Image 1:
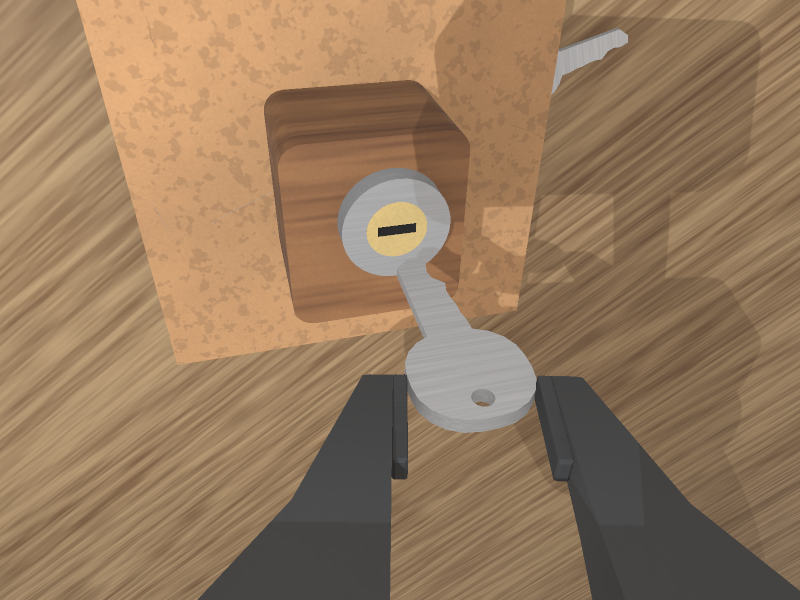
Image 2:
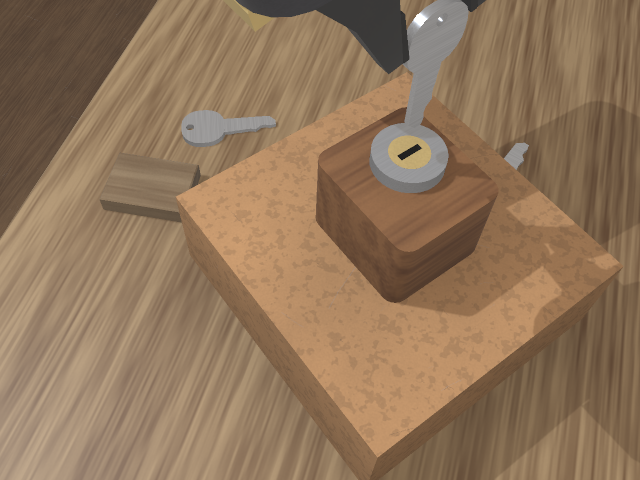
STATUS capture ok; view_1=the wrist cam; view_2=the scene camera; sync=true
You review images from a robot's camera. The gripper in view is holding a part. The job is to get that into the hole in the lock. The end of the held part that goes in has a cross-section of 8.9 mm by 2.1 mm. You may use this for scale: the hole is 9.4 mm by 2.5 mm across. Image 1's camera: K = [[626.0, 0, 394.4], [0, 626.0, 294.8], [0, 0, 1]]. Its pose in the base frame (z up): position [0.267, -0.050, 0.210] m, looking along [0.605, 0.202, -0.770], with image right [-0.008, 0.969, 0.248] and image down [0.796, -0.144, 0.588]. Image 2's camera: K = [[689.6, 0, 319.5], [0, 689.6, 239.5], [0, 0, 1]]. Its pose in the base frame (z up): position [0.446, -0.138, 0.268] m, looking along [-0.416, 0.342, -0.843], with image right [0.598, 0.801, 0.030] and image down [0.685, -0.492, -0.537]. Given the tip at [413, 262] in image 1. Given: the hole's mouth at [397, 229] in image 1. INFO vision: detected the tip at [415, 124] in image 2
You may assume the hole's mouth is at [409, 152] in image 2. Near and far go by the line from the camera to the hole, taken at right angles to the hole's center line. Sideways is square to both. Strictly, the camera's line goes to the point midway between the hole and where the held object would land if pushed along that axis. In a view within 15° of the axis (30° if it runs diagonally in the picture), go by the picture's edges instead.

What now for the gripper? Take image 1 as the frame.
It's lined up and straight, so push it straight in.
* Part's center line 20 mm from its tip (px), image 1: [440, 318]
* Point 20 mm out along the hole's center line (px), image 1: [420, 277]
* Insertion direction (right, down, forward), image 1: [-0.25, -0.59, 0.77]
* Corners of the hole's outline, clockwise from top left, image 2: [396, 155], [417, 143], [422, 148], [401, 160]
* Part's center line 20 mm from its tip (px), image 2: [425, 79]
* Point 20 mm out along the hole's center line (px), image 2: [418, 111]
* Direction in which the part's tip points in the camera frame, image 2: [-0.03, 0.54, 0.84]
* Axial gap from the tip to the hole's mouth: 1.41 cm
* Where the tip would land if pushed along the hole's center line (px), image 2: [409, 152]
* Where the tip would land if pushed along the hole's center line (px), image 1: [396, 229]
